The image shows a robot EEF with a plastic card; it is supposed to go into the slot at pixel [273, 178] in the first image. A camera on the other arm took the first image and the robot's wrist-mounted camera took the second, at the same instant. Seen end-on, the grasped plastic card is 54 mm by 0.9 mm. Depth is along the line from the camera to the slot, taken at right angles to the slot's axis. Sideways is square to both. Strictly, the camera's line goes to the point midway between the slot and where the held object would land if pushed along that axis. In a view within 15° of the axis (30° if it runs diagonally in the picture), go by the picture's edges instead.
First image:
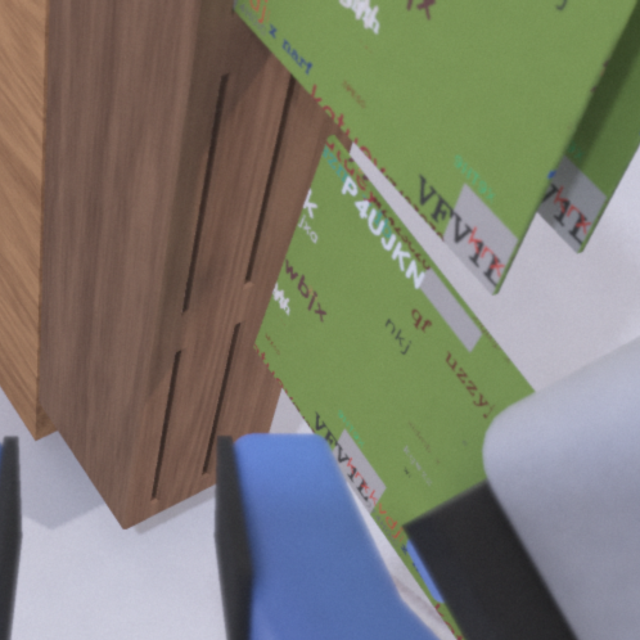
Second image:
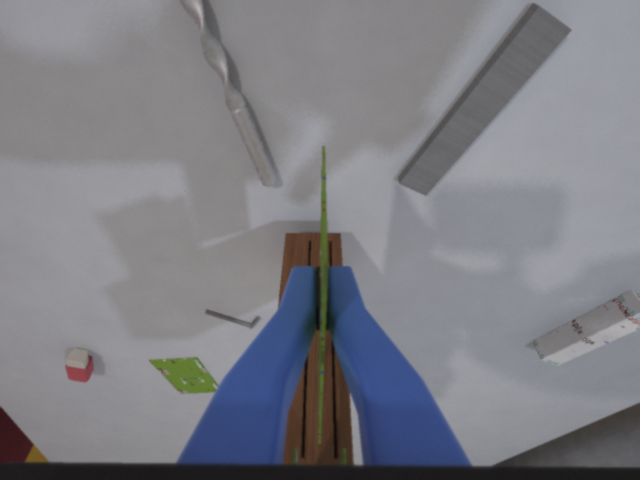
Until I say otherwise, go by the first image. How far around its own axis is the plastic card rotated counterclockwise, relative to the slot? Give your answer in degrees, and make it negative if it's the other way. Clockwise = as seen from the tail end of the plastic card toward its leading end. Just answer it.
0
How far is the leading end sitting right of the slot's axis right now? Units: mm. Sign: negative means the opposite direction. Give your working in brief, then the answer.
Leading end at (288, 251), slot at (273, 178)
Gap along the axis ≈ 13.0 mm
Pushed straight in, it lands at (239, 192)
Its miss has a component of 34.8 px left
Scale that way ≈ 6.64 px/mm
Offset = 34.8 / 6.64 = 5.2 mm
Answer: -5.2
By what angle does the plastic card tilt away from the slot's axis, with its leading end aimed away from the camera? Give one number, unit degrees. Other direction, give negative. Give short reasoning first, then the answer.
Leading end at (288, 251)
30 mm back along its center line: (405, 411)
If it were straight, that would be at (412, 401)
The difference has a component of 4.3 px farther from the camera
At about 2.35 px/mm, that's 4.3 / 2.35 = 1.8 mm
Its tail end leans asin(1.8 / 30) = 3° that way, so its leading end points closer to the camera
Answer: -3
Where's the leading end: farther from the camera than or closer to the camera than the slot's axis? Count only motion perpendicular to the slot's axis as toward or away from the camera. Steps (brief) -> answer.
The first image: leading end at (288, 251), slot at (273, 178)
The second image: leading end at (319, 373), slot at (305, 387)
Let g be the gap along the axis, d the offset away from the first image's camera, and s the offset to the right in the first image
s ≈ -5.2 mm
In the first image it looks 9.7 mm out along the axis: 0.87 g + 0.49 d + 0.01 s = 9.7
In the second image it looks 4.6 mm out along the axis: 0.4 g + 0.82 d - 0.41 s = 4.6
Solving: g = 13.1 mm, d = -3.4 mm
Answer: closer
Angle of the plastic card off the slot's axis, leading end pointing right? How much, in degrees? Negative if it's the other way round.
3
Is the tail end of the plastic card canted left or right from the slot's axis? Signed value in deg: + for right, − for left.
-3
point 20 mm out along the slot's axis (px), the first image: (350, 268)
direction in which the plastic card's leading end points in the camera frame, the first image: [-0.49, -0.78, 0.40]
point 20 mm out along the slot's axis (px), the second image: (303, 365)
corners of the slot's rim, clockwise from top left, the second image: (305, 334), (308, 334), (304, 454), (301, 454)
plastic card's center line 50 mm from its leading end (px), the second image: (321, 289)
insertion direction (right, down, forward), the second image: [0.01, 0.70, 0.71]
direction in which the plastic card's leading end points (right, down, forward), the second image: [0.00, 0.76, 0.65]
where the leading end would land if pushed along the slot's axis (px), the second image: (319, 387)
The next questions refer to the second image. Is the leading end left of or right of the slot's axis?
right
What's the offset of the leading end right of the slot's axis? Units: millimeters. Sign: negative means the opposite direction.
6.2
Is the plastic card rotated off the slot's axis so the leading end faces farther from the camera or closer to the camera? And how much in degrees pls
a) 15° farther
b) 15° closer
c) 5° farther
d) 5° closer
d
